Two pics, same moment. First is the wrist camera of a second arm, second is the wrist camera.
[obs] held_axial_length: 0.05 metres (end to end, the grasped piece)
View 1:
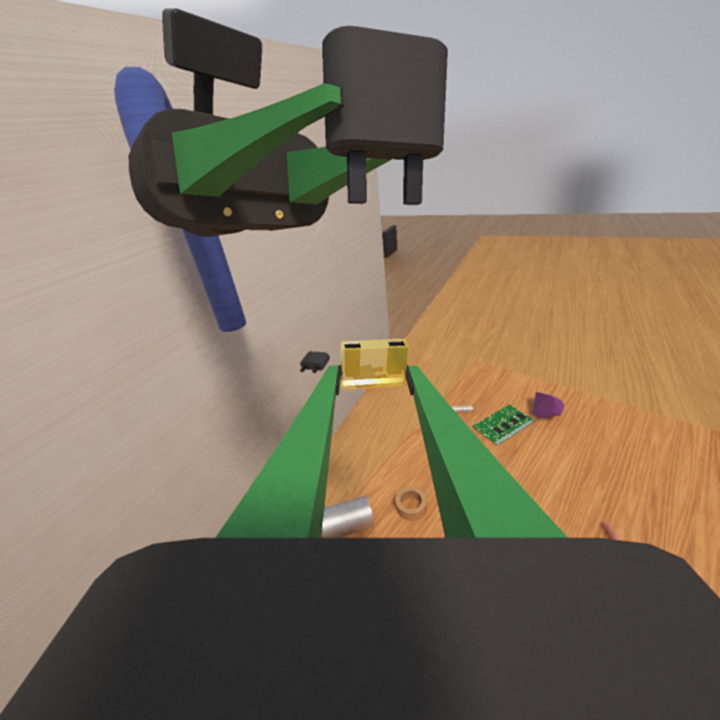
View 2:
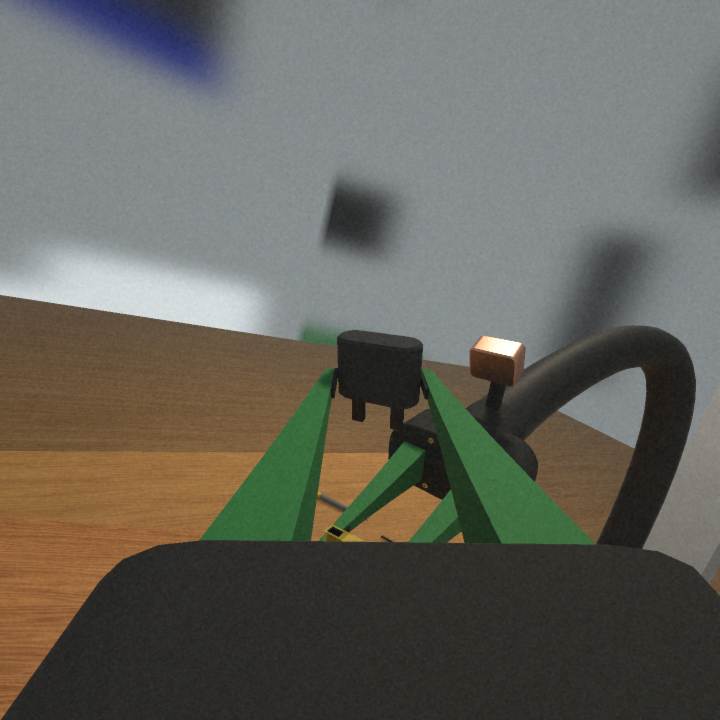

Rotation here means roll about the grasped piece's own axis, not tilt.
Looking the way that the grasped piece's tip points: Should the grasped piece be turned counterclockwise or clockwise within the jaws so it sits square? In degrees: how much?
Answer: Counterclockwise, 22°

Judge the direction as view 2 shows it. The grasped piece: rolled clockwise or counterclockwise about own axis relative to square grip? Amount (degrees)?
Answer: Clockwise, 22°
